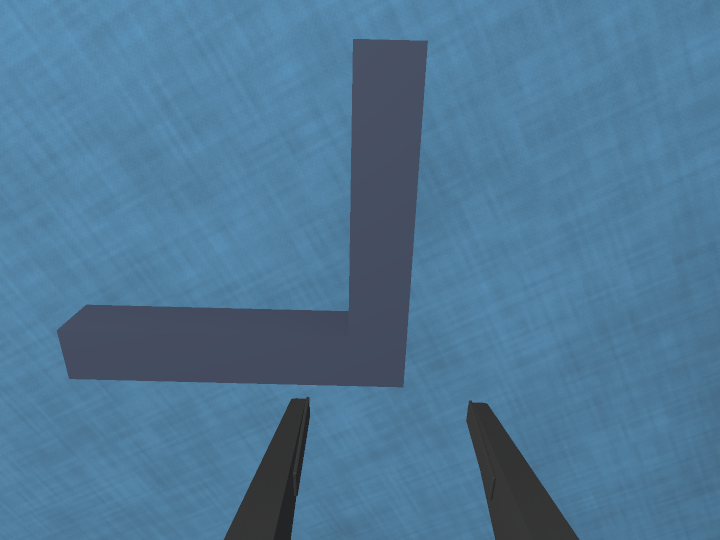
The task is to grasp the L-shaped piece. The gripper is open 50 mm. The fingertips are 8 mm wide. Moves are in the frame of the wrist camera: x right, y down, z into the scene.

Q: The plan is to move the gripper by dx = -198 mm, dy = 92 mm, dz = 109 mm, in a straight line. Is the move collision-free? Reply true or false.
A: true
